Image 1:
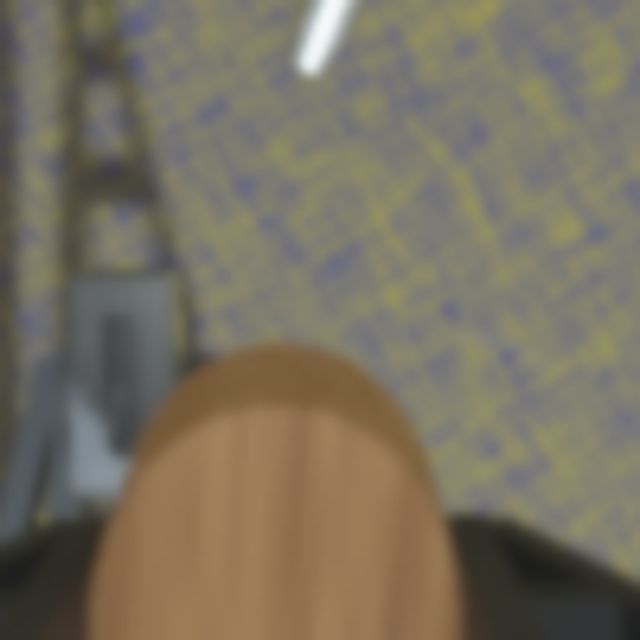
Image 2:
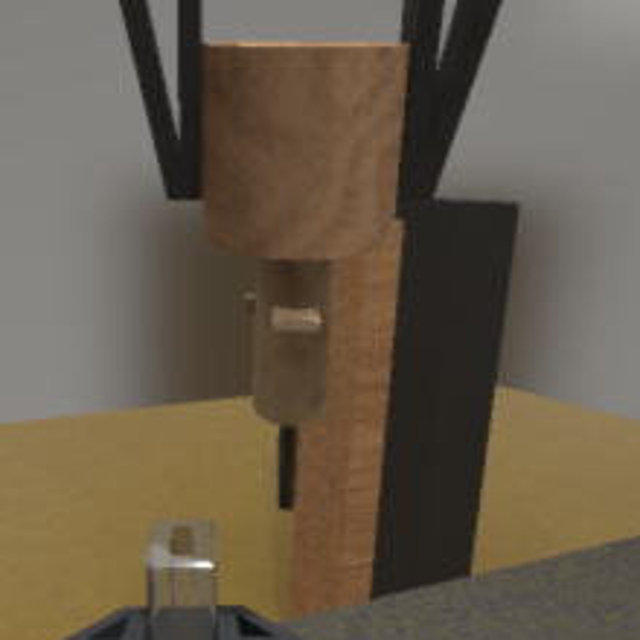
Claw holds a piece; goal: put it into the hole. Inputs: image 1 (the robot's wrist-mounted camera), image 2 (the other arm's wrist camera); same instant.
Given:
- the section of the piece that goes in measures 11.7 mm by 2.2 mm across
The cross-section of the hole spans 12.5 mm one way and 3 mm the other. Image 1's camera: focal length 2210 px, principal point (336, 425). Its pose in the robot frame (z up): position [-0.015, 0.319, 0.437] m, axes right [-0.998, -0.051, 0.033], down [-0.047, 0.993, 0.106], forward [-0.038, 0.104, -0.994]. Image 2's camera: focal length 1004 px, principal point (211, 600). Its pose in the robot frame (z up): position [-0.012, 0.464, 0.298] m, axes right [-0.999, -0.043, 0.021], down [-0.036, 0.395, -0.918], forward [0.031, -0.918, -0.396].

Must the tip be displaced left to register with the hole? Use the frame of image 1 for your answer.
yes
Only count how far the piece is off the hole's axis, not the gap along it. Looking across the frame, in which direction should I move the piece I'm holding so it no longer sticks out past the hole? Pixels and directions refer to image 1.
To the left.
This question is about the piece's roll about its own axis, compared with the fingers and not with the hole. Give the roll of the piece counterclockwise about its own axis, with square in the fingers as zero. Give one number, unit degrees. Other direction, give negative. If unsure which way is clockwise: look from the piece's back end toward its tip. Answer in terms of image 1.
-4
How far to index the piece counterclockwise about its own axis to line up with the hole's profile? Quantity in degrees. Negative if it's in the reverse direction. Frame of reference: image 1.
4
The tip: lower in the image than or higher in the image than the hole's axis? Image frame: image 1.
lower
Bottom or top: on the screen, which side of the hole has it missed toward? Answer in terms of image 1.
bottom
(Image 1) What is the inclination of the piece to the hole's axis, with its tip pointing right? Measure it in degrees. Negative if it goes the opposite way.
-1
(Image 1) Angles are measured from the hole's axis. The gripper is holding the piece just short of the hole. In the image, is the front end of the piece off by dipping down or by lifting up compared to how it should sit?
up
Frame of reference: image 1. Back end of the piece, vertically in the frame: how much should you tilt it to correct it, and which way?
7°, up
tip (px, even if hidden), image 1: (283, 431)
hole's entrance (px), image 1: (121, 385)
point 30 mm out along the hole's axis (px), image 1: (80, 419)
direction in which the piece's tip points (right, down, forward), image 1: [-0.01, -0.22, 0.97]
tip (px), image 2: (285, 492)
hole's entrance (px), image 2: (181, 540)
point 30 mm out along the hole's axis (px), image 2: (176, 313)
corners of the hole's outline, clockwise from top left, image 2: (171, 526), (192, 525), (192, 556), (169, 556)
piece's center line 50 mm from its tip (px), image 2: (304, 58)
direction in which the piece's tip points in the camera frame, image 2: [0.00, 0.86, 0.50]
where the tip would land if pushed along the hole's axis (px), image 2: (284, 547)
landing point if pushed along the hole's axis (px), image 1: (285, 422)
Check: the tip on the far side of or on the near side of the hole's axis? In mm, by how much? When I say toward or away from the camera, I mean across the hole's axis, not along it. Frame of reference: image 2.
near side, 3 mm
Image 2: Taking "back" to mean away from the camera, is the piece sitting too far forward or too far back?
too far forward
